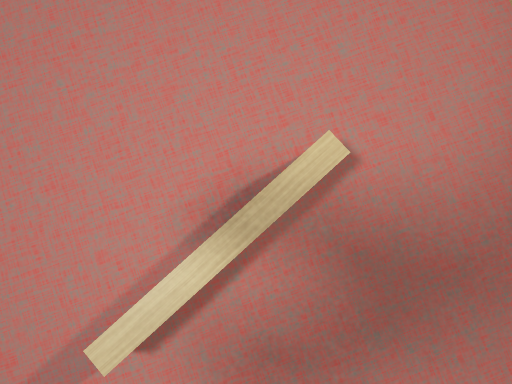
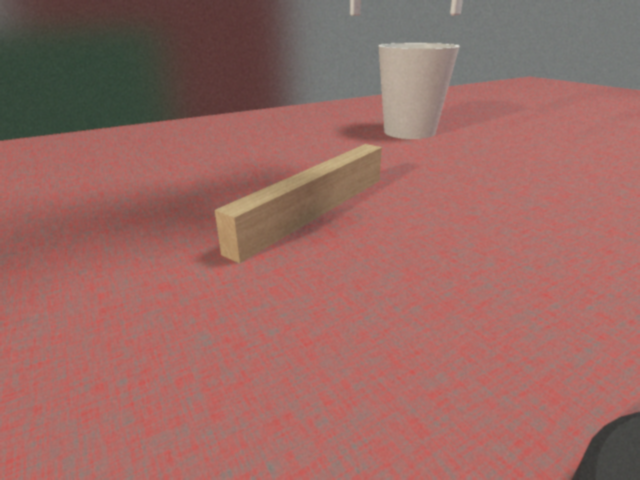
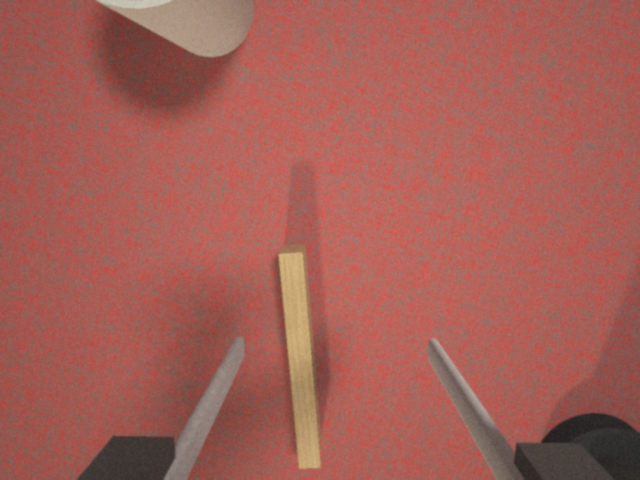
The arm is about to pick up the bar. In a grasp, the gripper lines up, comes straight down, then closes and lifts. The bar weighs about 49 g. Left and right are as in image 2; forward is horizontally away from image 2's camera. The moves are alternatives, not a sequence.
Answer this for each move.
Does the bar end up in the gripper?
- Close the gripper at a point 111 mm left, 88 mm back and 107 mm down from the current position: Yes
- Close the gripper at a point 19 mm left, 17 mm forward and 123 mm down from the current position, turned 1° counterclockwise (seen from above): Yes
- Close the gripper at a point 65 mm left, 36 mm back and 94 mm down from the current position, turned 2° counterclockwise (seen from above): No
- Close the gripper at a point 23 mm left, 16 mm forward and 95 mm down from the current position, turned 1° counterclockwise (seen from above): No
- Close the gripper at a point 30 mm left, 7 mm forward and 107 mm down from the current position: Yes
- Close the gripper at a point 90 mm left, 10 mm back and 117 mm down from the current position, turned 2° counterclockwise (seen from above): No
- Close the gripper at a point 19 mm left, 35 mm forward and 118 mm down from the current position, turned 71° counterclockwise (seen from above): No
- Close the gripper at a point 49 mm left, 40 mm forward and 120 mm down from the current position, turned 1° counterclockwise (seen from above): No
